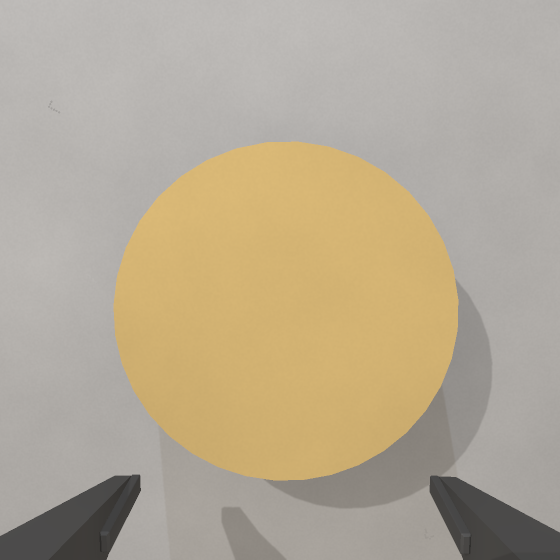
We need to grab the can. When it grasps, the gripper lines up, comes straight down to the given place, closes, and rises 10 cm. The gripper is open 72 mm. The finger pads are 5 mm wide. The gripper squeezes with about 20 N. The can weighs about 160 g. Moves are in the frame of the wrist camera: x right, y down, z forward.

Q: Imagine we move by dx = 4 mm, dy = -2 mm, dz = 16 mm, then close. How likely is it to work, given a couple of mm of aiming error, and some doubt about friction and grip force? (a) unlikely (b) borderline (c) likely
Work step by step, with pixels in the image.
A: Open fingertips: [170, 455] and [429, 456]
Their height above the table: 22 mm
Way in: clear.
The fingers overlap it by 13 mm from their tips.
They only catch its edge, so the first finger pushes it aside.
Answer: a

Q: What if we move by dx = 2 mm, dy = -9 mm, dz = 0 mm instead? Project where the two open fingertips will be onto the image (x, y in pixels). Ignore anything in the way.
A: [147, 444] and [436, 445]

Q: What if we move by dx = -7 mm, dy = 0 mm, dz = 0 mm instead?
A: [111, 482] and [400, 483]

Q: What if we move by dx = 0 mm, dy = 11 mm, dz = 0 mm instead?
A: [141, 525] and [429, 527]

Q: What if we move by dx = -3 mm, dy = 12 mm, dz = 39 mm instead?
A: [160, 477] and [385, 478]

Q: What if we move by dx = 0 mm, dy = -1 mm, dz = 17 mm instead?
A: [156, 455] and [412, 456]
